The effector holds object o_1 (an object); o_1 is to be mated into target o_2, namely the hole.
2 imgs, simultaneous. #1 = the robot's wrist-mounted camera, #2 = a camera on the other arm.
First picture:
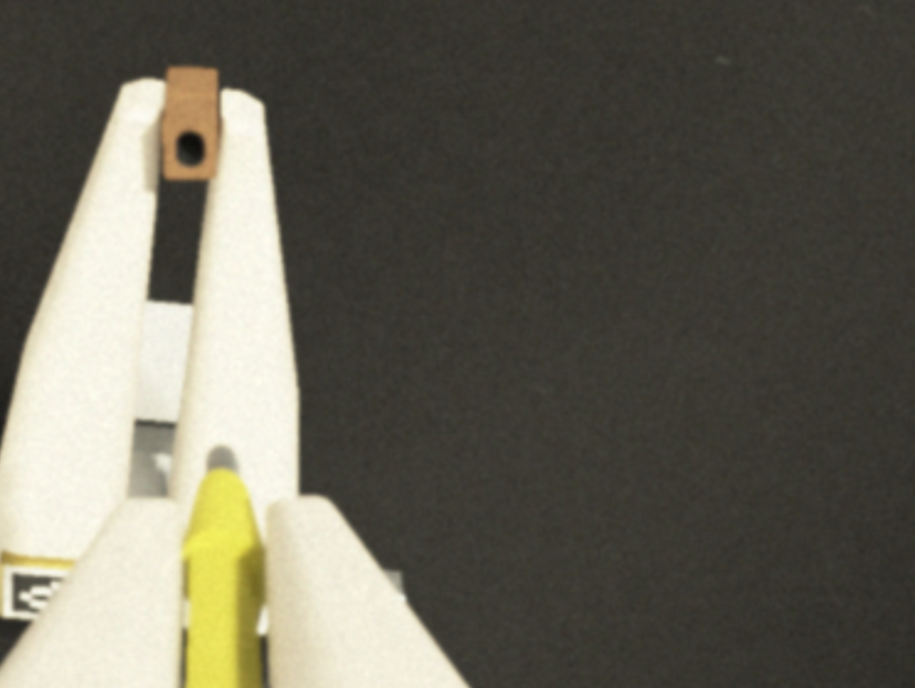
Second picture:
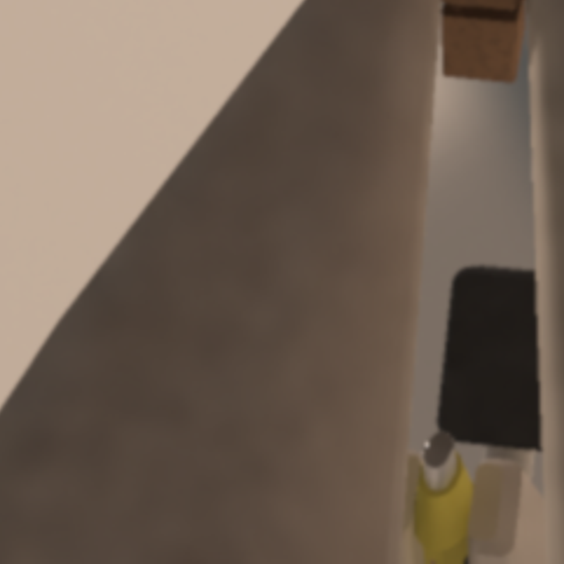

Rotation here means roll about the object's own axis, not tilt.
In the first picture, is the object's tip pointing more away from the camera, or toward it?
away
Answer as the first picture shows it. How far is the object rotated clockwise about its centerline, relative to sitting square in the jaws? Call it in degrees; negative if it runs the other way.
-22
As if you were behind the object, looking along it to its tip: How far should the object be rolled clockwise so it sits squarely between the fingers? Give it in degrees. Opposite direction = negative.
22
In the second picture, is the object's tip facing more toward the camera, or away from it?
toward
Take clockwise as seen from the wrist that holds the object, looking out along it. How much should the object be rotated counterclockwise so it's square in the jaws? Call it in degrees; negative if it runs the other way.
-22
